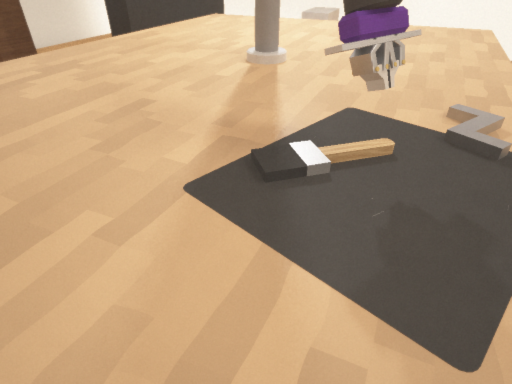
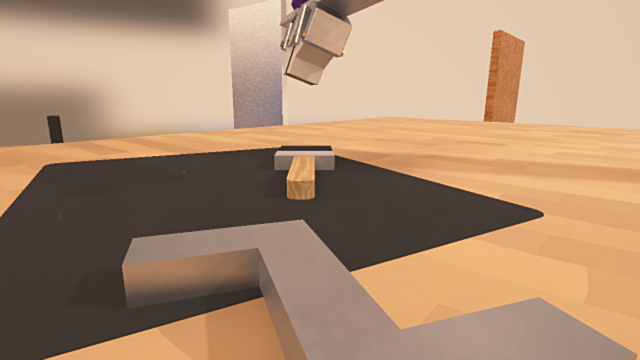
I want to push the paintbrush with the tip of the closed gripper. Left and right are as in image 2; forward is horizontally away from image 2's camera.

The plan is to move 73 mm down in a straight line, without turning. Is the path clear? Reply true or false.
false
